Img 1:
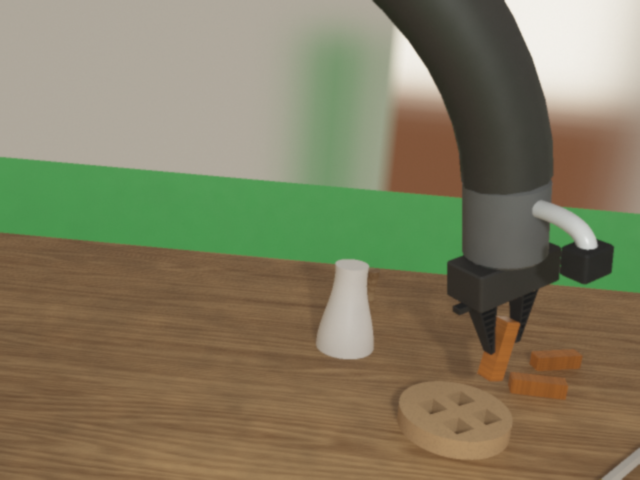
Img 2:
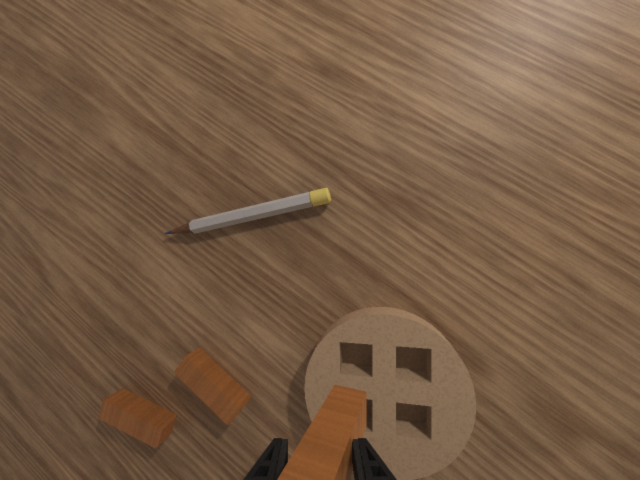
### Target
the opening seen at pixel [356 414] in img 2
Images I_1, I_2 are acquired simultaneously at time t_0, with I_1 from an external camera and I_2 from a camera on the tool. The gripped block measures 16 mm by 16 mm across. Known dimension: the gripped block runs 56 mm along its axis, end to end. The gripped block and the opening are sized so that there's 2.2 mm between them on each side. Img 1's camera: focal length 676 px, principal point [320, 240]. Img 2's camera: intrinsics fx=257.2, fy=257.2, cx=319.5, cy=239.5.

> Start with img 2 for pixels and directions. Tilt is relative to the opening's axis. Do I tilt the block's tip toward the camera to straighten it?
No.

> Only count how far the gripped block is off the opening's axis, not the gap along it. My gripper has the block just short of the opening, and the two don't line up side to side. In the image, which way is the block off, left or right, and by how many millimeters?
Left, 3.4 mm

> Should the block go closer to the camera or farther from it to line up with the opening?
Farther

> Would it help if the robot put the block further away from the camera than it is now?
Yes

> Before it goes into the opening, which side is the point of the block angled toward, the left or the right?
It's angled toward the right.

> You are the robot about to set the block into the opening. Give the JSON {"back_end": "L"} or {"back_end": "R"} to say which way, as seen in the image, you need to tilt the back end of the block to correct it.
{"back_end": "R"}

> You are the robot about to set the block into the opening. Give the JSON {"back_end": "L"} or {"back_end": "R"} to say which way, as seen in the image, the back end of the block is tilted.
{"back_end": "L"}
